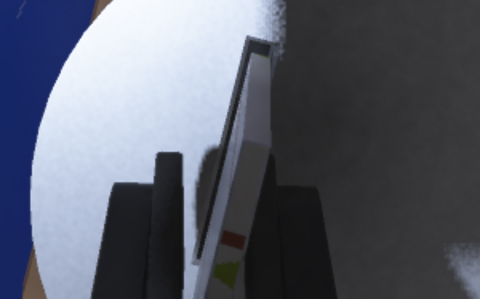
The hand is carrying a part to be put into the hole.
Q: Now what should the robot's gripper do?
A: It's lined up and straight, so guide it straight in.

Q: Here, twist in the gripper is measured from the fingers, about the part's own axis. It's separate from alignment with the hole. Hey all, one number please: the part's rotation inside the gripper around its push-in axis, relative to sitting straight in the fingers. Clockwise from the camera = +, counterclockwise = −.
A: 14°
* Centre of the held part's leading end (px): (234, 162)
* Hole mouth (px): (235, 153)
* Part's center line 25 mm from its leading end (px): (221, 266)
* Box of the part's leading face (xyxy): [198, 52, 270, 275]
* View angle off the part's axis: 18°
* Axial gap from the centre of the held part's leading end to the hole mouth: 1.9 mm
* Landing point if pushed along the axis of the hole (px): (235, 156)
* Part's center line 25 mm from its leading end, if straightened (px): (221, 266)
